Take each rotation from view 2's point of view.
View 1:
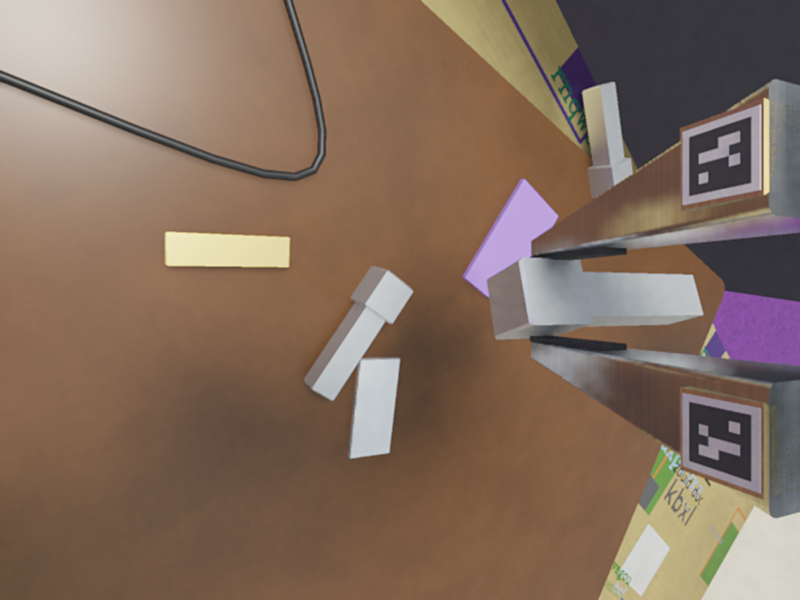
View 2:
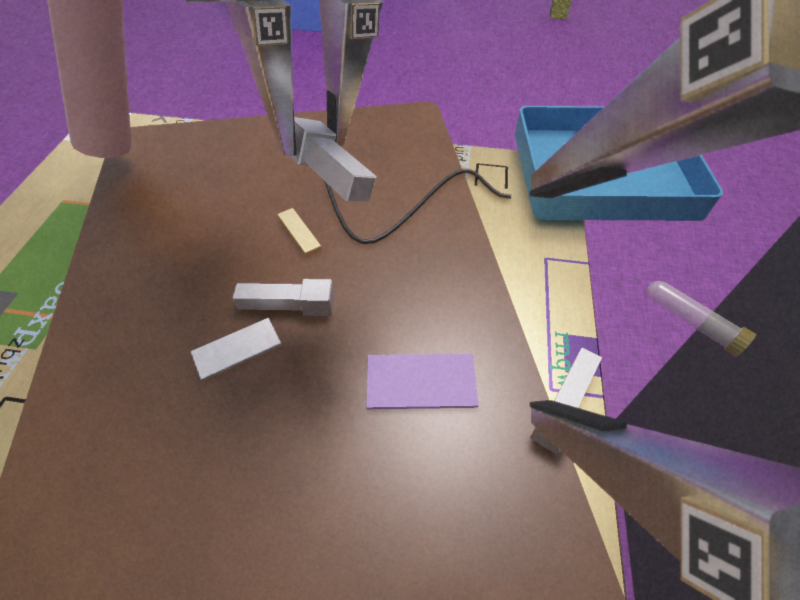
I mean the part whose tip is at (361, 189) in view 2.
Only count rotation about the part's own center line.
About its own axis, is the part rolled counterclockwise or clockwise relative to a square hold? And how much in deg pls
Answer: clockwise, 16 degrees
